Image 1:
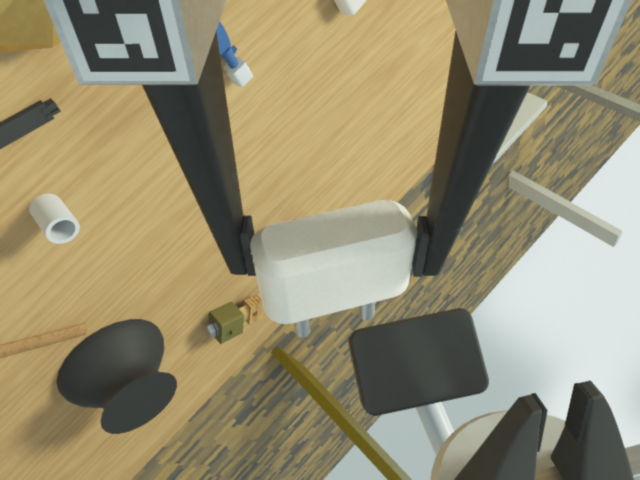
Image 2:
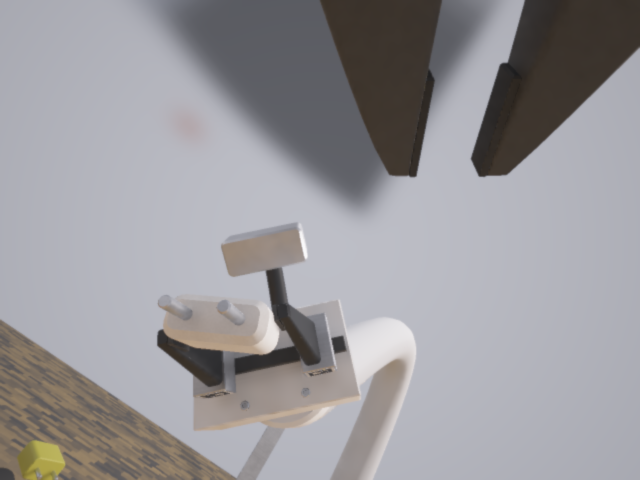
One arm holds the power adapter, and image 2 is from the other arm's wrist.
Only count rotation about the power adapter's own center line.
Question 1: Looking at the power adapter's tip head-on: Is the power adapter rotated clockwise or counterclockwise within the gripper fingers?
clockwise
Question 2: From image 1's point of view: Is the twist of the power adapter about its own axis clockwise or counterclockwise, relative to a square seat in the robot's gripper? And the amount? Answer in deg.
17.0 deg counterclockwise
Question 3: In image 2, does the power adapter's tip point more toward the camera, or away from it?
toward
